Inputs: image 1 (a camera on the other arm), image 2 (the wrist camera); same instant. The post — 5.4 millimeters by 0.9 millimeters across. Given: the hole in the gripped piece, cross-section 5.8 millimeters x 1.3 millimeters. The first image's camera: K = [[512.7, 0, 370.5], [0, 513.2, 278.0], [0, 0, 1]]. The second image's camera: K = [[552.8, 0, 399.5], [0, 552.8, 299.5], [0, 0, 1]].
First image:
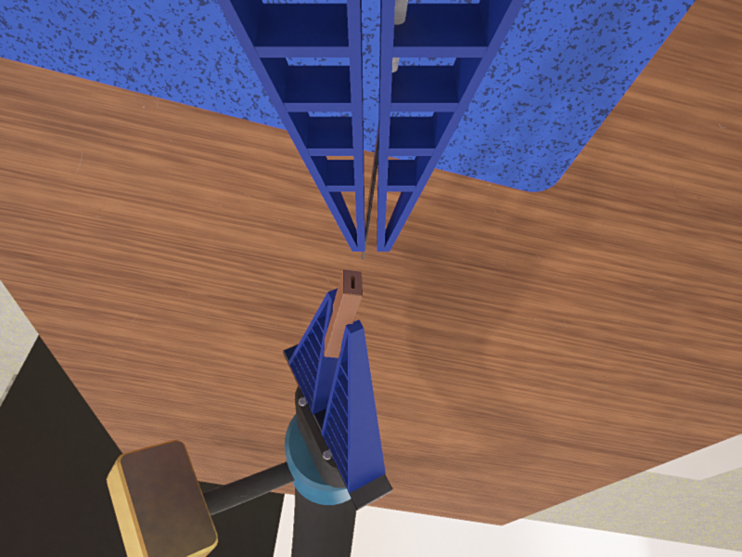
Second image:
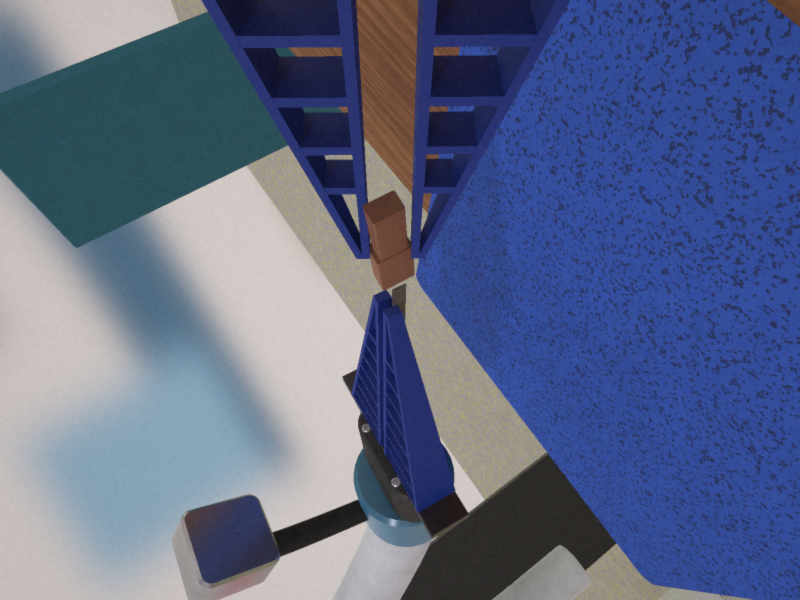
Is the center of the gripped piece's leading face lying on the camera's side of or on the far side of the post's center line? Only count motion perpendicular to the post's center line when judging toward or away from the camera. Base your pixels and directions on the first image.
camera's side
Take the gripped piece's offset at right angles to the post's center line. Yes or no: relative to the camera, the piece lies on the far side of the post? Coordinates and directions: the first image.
No
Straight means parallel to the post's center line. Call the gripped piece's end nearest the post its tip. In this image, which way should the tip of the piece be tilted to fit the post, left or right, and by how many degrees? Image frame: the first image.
Left, 7 degrees
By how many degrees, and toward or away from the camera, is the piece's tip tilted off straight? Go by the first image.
9 degrees, away from the camera.
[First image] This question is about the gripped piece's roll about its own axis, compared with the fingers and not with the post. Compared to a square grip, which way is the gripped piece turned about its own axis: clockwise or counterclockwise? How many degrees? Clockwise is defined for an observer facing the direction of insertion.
27° counterclockwise
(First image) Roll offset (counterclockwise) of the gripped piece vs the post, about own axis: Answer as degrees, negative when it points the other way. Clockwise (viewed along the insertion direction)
-1
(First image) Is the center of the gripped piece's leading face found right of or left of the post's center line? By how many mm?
2 mm left
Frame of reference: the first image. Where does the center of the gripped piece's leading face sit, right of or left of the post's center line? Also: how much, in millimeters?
2 mm left
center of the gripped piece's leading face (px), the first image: [352, 282]
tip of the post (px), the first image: [363, 253]
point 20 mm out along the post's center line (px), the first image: [358, 285]
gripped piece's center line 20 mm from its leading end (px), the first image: [341, 316]
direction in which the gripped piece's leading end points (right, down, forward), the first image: [0.23, -0.64, -0.73]
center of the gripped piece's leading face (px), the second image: [394, 274]
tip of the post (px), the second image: [399, 287]
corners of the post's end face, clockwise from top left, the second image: [391, 289], [405, 283], [406, 284], [392, 291]
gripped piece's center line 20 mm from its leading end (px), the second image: [390, 246]
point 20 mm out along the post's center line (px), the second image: [399, 251]
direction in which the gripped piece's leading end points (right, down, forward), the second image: [0.05, 0.35, 0.94]
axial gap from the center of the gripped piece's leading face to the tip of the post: 13 mm
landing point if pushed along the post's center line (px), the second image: [394, 296]
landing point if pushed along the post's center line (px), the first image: [355, 260]
